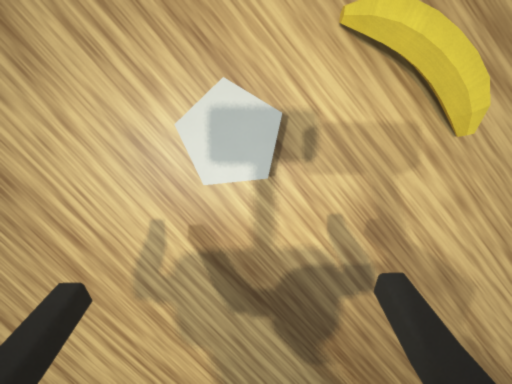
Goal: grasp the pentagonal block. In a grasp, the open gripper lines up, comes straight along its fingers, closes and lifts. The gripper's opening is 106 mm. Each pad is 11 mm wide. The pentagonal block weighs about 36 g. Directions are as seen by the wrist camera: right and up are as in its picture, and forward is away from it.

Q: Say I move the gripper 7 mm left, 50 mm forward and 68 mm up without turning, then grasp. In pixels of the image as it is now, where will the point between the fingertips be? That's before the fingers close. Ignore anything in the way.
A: [227, 135]

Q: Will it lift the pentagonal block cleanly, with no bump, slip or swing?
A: No

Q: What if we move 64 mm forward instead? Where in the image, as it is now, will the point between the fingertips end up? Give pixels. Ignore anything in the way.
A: [241, 248]

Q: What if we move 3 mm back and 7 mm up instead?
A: [231, 270]

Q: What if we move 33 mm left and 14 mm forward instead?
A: [157, 275]
